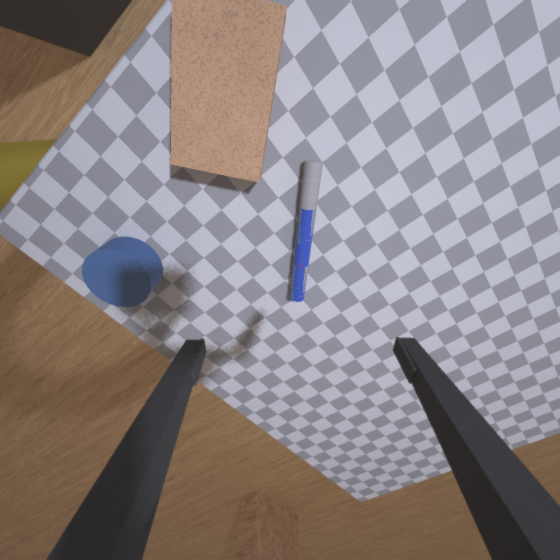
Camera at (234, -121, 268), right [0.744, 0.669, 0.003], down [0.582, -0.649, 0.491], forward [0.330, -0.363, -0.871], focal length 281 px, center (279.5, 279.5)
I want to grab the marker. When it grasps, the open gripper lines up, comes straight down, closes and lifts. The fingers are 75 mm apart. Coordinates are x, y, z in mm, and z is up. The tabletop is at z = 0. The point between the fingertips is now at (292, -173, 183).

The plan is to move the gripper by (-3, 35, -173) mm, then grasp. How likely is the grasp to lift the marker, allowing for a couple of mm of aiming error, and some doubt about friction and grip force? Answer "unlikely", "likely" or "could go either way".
could go either way

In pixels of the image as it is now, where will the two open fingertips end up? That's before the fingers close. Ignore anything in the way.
(269, 185) and (354, 184)
